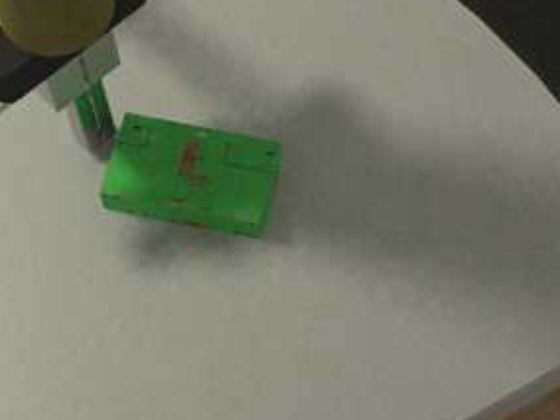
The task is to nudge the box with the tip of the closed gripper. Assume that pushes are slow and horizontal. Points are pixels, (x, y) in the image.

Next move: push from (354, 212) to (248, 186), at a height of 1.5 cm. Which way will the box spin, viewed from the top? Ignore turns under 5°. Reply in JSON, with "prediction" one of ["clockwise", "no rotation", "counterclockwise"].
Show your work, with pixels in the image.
In the image, it goes mostly left.
The center of mass is at (192, 175). Projected to the push's height, it's at (191, 171).
The push's line passes through the center of mass.
Pushing left, through the center of mass, slides it with almost no turn.
Answer: {"prediction": "no rotation"}
